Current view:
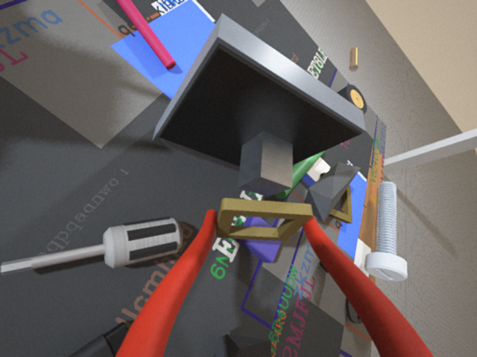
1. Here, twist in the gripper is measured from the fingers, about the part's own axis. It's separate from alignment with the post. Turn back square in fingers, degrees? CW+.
-11°
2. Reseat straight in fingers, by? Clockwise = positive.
-11°
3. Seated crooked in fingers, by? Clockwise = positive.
+11°
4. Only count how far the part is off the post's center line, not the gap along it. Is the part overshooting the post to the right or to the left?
left
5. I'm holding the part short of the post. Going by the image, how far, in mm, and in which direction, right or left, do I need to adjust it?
2 mm, right
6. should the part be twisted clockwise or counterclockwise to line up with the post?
clockwise
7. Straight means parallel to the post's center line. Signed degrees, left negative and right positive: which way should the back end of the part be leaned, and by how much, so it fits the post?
-5°
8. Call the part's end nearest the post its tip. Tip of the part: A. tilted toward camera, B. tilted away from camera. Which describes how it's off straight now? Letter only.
B
